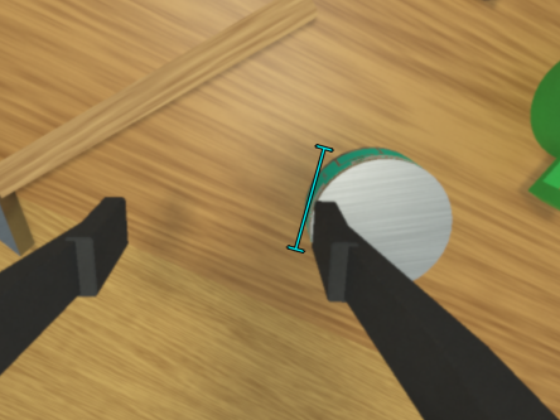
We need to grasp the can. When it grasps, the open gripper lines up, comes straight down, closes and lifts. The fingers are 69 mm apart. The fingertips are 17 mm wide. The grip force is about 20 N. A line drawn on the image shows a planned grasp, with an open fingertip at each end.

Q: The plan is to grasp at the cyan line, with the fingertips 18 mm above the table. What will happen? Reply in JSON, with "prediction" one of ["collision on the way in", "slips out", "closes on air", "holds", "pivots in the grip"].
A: {"prediction": "slips out"}
